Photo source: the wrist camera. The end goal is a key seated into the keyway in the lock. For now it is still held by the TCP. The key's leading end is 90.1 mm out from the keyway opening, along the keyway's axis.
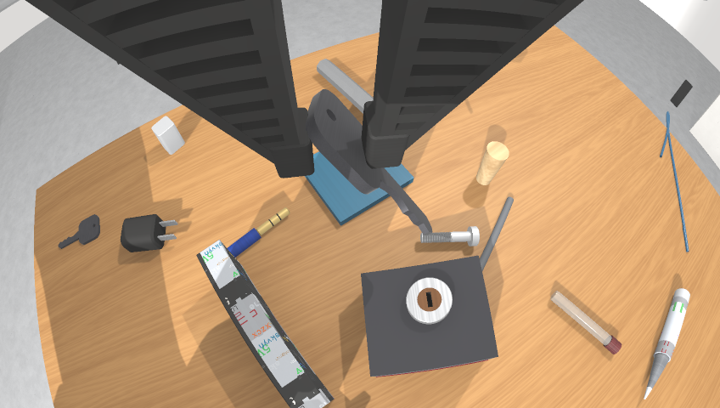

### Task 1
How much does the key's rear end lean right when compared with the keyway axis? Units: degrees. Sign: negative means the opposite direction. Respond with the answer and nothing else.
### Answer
-30

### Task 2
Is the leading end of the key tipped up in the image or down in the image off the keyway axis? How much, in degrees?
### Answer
down, 17 degrees

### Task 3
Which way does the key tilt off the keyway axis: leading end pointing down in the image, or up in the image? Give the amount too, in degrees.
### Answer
down, 17 degrees
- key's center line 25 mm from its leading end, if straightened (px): [431, 193]
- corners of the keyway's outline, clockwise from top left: [425, 292], [430, 291], [432, 306], [428, 307]
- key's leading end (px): [429, 231]
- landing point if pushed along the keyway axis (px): [425, 293]

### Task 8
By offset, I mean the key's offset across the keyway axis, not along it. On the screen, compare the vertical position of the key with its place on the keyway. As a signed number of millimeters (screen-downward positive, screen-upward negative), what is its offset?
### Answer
-3 mm
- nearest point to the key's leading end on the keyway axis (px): [437, 240]
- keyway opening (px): [429, 299]
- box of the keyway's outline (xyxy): [425, 291, 432, 307]

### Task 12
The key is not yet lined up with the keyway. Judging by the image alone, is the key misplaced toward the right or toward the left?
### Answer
Toward the left

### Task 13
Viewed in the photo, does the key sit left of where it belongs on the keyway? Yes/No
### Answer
Yes
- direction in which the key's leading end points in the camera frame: [0.62, 0.61, 0.50]
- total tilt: 35 degrees
